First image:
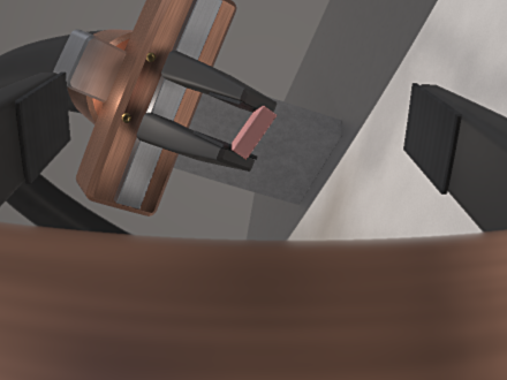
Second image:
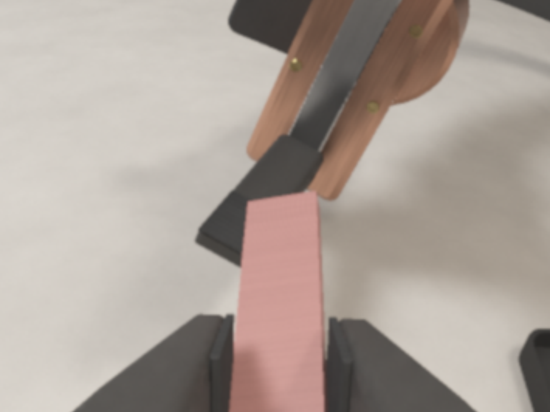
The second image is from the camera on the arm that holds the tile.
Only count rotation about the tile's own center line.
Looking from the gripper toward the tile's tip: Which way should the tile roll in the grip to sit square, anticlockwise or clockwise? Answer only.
Clockwise
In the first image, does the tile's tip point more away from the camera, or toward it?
Toward
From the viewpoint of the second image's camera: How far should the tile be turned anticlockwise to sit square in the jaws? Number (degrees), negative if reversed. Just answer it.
-13.5
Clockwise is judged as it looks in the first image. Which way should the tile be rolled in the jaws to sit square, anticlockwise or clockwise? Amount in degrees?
Anticlockwise, 13.5°
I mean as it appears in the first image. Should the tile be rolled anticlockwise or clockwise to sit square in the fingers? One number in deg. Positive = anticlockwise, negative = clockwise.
13.5
